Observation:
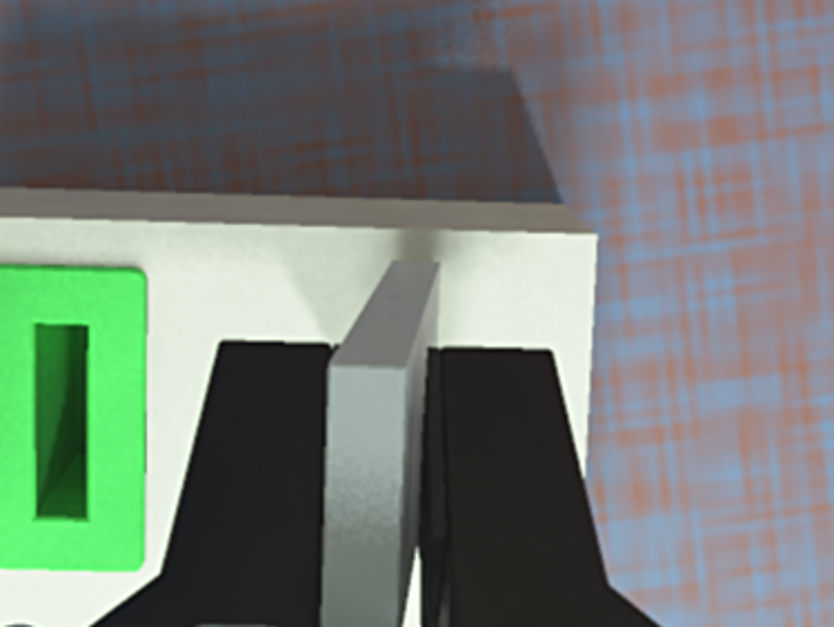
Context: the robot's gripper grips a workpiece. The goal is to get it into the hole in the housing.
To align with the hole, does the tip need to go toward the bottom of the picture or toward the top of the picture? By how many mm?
down, 8 mm

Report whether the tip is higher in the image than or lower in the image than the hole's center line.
higher

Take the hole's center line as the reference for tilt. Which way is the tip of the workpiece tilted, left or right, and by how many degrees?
Right, 4 degrees

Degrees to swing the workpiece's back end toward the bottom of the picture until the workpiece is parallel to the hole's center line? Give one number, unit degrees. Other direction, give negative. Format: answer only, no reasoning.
2

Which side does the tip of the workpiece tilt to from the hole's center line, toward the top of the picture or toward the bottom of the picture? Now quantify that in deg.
down, 2°

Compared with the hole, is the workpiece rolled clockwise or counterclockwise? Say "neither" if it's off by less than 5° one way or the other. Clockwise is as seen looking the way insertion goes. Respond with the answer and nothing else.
neither
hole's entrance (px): [60, 422]
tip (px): [413, 358]
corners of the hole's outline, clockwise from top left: [33, 323], [87, 324], [87, 519], [34, 517]
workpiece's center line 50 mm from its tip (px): [383, 454]
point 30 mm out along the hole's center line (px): [4, 496]
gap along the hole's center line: 2 mm
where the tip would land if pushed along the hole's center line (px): [412, 355]
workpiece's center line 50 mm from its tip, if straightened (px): [430, 478]
